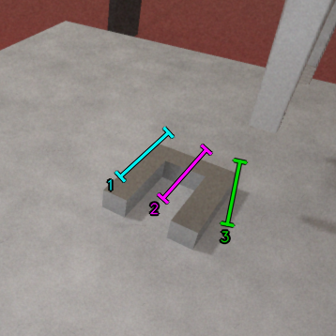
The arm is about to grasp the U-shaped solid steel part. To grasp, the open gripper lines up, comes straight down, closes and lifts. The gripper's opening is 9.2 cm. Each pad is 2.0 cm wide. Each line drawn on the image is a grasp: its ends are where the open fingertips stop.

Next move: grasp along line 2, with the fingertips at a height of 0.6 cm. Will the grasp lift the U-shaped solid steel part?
Yes.
